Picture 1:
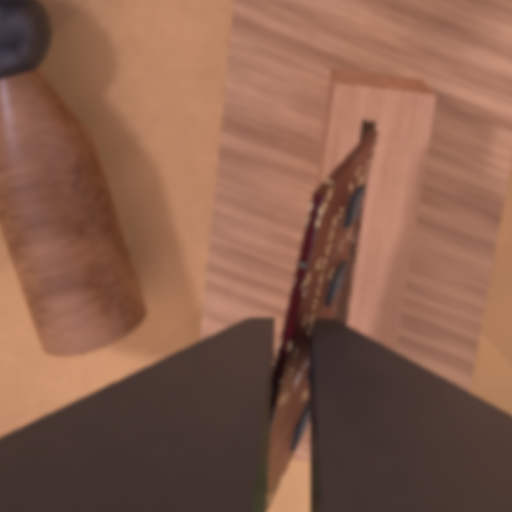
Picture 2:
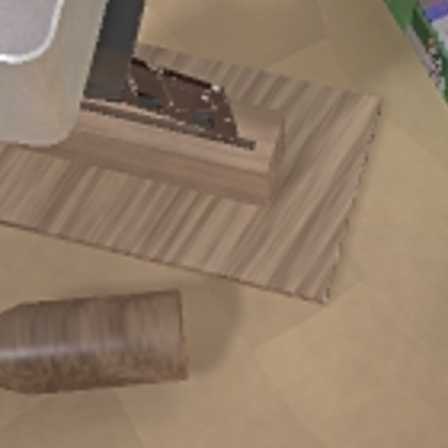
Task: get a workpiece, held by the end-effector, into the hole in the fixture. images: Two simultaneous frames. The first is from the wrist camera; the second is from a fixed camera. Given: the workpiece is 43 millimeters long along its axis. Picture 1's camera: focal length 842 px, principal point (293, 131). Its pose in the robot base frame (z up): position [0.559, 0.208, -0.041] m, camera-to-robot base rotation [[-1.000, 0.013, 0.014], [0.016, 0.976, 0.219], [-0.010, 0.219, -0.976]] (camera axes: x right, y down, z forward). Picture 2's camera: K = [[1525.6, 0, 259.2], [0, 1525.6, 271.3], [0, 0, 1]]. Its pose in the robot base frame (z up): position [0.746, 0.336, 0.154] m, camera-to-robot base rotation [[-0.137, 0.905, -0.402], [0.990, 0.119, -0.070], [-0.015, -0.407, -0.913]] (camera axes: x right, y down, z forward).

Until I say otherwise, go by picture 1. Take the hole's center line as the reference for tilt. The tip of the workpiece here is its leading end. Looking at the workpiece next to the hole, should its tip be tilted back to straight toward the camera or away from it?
Its tip should be tilted back toward the camera.

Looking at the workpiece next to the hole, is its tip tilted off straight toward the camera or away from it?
Its tip is tilted off away from the camera.

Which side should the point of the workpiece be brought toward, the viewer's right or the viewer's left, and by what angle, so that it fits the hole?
The viewer's left, 14°

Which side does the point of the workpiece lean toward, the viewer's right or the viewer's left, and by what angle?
The viewer's right, 14°

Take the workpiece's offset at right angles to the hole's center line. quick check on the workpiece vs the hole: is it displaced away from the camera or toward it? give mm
toward the camera, 3 mm

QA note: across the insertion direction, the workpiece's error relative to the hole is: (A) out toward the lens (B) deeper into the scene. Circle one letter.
A

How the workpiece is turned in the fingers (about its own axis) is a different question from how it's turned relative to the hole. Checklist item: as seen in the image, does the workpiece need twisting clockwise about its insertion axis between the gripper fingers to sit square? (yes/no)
No

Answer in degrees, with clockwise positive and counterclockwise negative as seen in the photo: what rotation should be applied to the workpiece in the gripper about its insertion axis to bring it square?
-11°

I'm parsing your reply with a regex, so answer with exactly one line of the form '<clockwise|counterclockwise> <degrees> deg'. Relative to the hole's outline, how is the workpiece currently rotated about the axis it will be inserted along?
clockwise 5 deg

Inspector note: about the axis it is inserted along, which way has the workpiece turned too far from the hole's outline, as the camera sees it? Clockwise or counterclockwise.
clockwise

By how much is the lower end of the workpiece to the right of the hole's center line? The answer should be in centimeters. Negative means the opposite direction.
-0.2
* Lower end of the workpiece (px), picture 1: (338, 282)
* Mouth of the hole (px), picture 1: (348, 267)
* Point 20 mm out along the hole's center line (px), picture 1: (354, 310)
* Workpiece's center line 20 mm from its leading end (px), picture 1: (312, 326)
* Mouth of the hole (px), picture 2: (144, 119)
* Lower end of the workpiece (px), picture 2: (130, 102)
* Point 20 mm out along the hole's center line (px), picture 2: (138, 80)
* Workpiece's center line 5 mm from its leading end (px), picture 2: (127, 96)
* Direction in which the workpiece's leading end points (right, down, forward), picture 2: [0.07, 0.17, 0.98]
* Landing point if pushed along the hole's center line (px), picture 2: (134, 126)
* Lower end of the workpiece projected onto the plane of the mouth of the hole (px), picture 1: (335, 257)
